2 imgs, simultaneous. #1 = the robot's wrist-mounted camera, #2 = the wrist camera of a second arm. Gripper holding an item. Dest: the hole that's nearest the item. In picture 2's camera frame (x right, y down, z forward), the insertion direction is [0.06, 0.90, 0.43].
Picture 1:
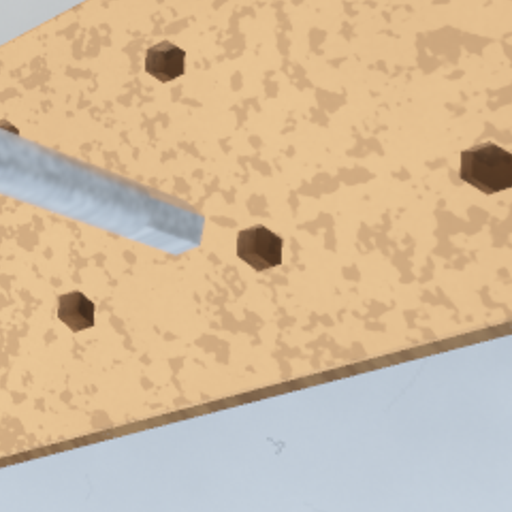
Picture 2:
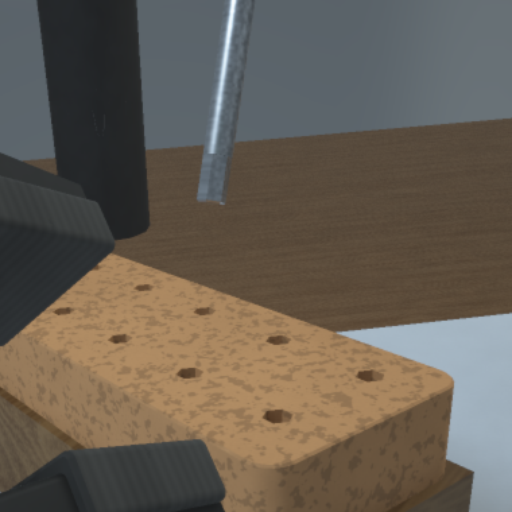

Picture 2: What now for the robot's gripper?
Swing the item's back end 10.6 degrees to the left and 17.8 degrees toward the viewer, pivoting on its tip. Move the item 6.4 mm to the left and 4.2 mm away from the viewer. Then push it straight in.
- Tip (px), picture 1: x=183, y=228
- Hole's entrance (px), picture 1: x=259, y=247
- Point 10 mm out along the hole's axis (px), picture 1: x=234, y=251
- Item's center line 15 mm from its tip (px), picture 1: x=97, y=196
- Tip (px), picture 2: x=210, y=203
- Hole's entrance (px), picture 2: x=189, y=373
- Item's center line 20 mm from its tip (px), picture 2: x=224, y=108
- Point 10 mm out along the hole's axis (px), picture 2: x=188, y=335
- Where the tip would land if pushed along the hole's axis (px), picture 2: x=216, y=379
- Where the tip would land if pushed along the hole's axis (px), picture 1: x=300, y=214

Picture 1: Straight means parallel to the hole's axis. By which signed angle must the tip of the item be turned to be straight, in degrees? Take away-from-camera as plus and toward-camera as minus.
+11.0°

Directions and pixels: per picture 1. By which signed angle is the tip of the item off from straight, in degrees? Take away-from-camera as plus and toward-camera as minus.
-11.0°
